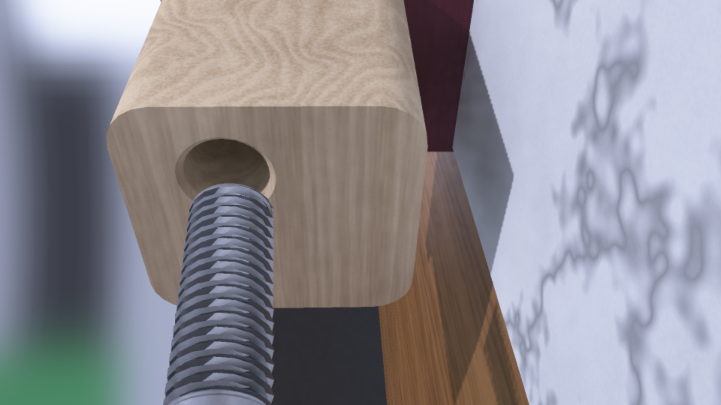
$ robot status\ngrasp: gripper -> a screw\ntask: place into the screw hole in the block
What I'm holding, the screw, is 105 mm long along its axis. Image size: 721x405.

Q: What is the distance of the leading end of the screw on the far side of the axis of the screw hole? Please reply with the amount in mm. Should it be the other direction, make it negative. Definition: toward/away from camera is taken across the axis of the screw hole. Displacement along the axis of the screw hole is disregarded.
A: +0.3

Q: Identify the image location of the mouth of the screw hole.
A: [226, 177]

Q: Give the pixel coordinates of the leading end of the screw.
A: [231, 212]

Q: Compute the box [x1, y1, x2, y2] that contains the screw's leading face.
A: [192, 183, 270, 238]

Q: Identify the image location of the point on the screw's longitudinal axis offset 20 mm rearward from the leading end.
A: [227, 276]

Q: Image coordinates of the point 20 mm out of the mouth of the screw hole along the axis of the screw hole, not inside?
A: [215, 235]

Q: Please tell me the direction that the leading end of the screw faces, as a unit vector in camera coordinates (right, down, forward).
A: [-0.09, -0.69, 0.72]

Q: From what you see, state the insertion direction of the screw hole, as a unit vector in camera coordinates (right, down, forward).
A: [-0.03, -0.69, 0.73]

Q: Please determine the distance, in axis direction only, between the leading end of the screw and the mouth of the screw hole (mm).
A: 11.5 mm

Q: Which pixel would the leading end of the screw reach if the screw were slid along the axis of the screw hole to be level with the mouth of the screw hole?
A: [237, 179]

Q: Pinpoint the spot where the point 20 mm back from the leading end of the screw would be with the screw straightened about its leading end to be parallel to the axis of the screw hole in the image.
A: [221, 277]
